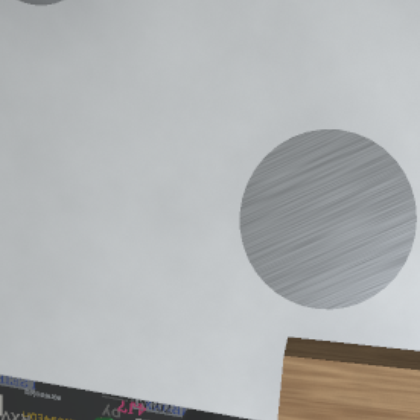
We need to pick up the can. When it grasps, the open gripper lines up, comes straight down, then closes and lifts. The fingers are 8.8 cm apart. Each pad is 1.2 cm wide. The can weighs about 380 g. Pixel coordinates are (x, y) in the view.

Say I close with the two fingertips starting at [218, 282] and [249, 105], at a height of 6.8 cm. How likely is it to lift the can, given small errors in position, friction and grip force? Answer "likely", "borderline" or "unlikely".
unlikely
